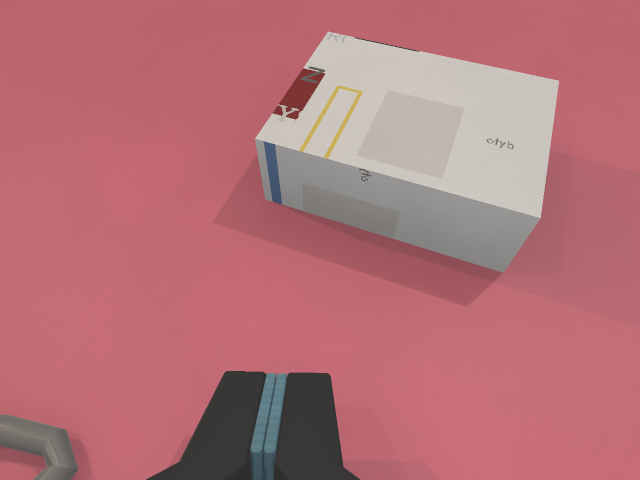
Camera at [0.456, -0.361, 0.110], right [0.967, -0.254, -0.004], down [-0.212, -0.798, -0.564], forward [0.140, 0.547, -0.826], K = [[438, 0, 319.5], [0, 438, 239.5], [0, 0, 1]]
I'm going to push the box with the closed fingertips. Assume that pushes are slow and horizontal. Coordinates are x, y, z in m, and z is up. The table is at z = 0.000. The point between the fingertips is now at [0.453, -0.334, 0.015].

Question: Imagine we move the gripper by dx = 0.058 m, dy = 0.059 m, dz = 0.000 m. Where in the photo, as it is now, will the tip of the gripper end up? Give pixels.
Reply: [425, 151]

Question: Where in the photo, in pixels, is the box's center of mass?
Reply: [408, 141]

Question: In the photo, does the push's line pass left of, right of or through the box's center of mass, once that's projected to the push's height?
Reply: Right of it

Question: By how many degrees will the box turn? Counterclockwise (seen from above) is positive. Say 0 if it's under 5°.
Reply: 22

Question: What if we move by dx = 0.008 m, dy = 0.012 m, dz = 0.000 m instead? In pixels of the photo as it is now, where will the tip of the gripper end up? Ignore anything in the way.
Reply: [302, 332]
